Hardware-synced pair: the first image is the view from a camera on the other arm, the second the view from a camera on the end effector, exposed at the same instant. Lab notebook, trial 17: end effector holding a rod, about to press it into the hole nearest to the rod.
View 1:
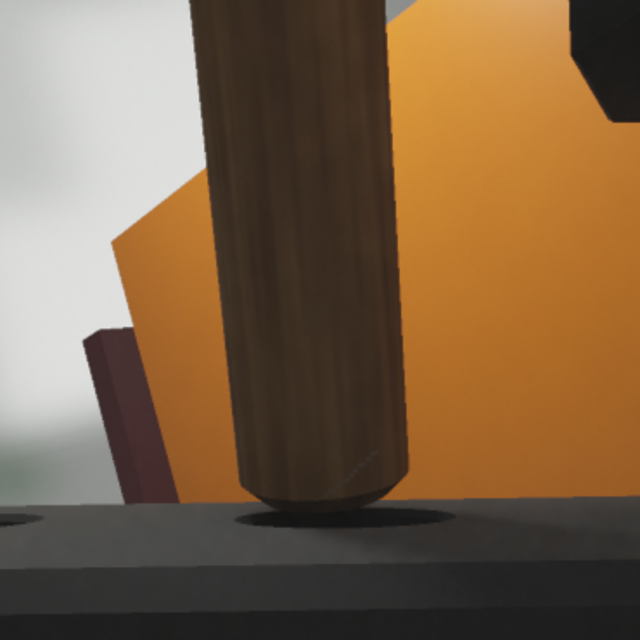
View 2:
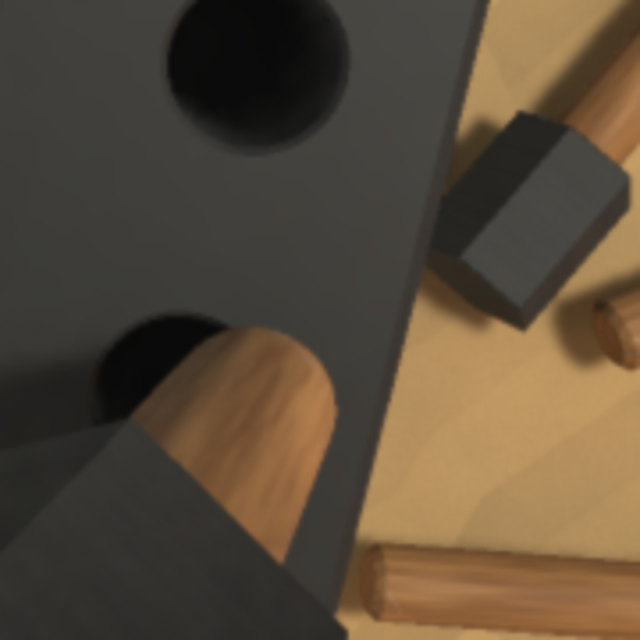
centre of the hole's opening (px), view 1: [345, 516]
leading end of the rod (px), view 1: [325, 489]
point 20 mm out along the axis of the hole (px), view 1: [340, 219]
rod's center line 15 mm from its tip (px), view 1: [309, 285]
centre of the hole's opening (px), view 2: [178, 399]
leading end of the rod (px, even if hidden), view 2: [256, 402]
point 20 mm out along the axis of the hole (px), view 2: [201, 489]
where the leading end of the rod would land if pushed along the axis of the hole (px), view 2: [253, 396]
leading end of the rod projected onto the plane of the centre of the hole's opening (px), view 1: [326, 509]
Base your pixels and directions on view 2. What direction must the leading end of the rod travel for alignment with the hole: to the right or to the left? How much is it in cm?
0.58 cm left
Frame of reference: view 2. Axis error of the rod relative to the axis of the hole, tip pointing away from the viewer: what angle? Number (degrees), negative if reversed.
+10
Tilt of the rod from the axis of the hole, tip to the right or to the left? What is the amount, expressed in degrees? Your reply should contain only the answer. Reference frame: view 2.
12° right
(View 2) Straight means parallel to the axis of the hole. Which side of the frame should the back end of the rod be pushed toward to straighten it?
Right
